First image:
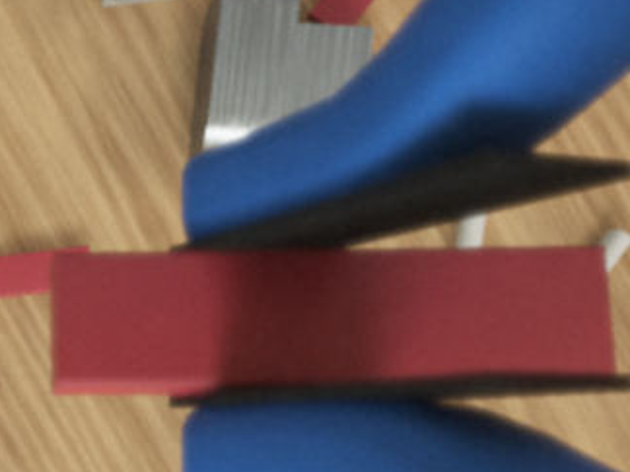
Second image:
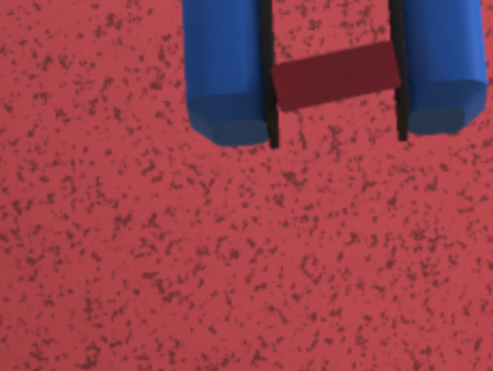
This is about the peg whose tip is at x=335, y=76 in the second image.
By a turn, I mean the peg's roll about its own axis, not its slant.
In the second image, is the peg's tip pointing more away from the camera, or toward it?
Toward
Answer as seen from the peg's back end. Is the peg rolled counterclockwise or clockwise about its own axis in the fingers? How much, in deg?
Clockwise, 9°
